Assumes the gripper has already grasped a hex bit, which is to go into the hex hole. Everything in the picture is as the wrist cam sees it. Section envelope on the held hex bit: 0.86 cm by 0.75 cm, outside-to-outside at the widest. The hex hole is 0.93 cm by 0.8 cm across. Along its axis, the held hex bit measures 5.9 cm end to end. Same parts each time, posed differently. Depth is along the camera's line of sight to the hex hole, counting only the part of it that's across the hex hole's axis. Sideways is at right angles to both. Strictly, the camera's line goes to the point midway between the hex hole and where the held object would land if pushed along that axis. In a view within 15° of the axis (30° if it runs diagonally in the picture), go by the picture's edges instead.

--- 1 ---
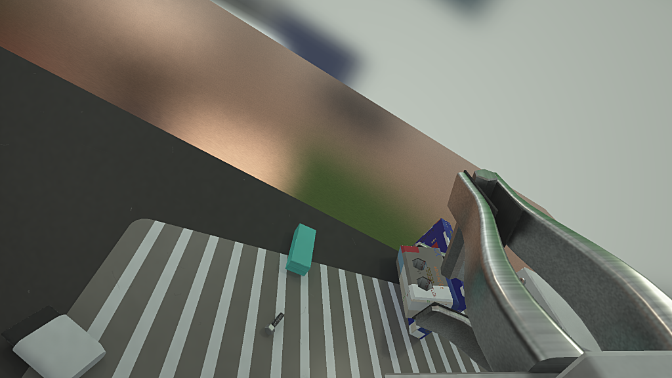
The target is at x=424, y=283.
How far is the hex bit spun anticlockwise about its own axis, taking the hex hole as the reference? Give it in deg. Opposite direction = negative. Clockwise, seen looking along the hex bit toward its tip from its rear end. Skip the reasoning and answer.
-11

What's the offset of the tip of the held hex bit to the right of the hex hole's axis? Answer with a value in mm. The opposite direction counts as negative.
+8.4

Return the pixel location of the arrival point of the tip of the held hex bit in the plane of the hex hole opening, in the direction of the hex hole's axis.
x=442, y=287

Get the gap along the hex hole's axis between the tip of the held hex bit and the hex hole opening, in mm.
11.8 mm

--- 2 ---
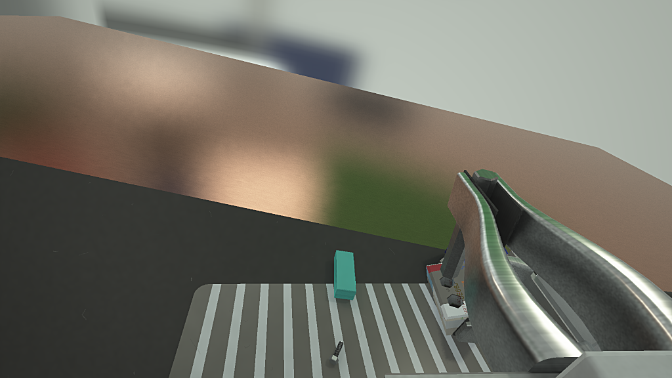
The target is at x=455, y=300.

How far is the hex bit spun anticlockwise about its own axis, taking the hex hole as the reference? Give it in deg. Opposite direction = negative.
-2

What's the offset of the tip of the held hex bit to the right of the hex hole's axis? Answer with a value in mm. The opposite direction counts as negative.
-3.2

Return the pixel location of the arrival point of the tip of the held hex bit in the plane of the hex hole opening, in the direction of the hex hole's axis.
x=449, y=306

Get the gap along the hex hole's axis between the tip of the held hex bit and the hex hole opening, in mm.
30.1 mm

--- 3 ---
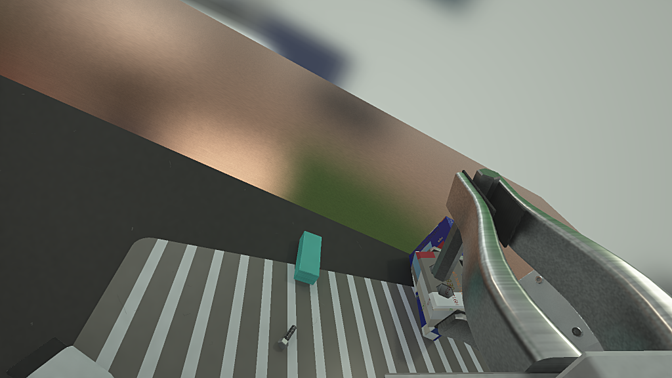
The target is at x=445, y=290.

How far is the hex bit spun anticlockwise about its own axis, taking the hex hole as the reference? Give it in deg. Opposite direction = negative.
-1

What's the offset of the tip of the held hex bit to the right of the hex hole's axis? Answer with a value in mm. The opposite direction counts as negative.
-4.6

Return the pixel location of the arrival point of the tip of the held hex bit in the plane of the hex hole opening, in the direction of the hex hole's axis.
x=435, y=289

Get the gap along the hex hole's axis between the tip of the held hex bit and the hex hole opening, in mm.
11.4 mm
